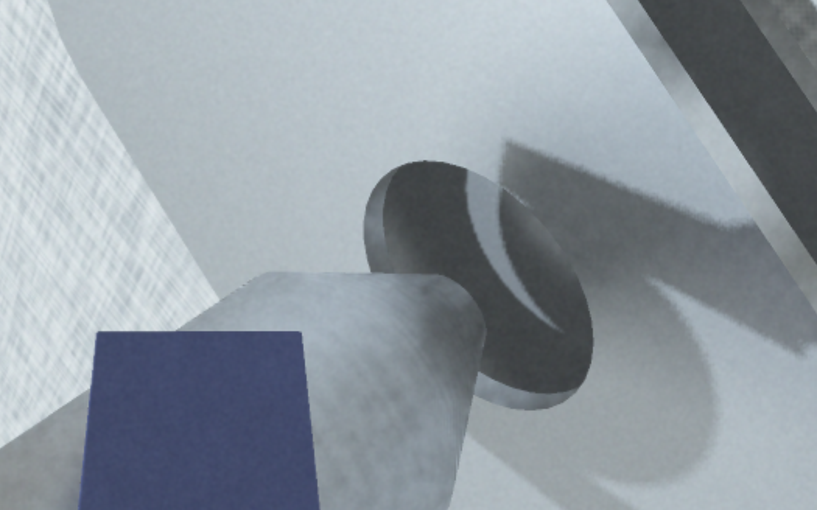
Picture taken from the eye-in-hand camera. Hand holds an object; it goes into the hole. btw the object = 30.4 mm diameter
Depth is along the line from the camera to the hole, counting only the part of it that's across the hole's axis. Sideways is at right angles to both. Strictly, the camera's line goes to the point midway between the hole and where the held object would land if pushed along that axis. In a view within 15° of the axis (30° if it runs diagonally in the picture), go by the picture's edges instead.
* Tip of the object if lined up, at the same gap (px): (448, 303)
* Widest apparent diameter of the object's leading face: 89 px
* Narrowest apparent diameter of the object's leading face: 50 px
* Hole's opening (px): (469, 287)
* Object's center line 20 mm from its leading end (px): (324, 410)

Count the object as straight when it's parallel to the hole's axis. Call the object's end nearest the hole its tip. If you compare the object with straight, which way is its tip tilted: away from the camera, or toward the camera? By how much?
Toward the camera, 2 degrees

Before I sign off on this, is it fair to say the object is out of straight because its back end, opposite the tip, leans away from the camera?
Yes
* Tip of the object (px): (451, 312)
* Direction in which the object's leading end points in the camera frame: [0.75, -0.42, 0.51]
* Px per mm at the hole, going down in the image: 9.2

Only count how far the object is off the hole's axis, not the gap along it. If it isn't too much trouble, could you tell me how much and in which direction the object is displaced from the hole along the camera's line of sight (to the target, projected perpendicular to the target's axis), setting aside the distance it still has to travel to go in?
1 mm away from the camera

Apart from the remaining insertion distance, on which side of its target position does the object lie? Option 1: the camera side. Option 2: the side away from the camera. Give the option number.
2

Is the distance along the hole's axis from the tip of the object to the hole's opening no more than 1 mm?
No
